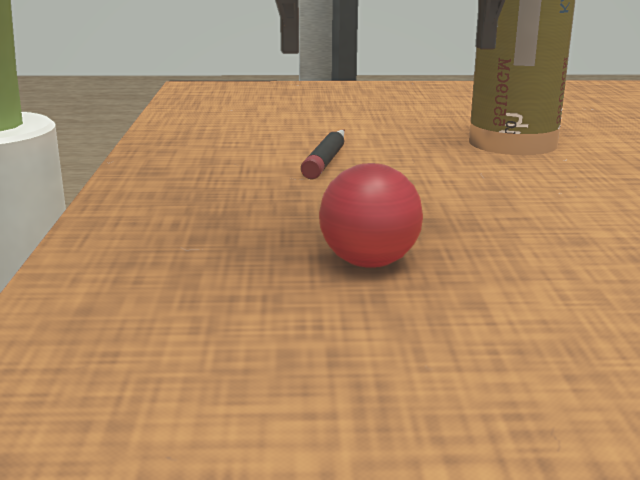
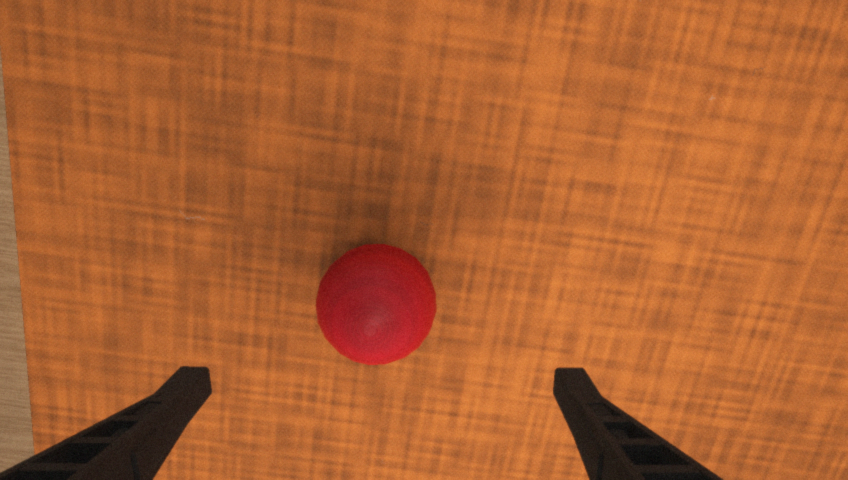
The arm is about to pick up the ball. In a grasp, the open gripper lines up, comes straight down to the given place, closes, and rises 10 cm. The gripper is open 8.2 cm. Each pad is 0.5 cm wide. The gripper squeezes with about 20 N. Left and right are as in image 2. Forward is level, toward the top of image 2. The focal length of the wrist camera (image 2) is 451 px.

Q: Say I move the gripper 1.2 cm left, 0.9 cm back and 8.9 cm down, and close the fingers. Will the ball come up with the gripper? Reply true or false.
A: true

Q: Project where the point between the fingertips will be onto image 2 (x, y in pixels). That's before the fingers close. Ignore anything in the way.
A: (374, 286)

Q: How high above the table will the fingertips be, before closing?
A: 0.8 cm
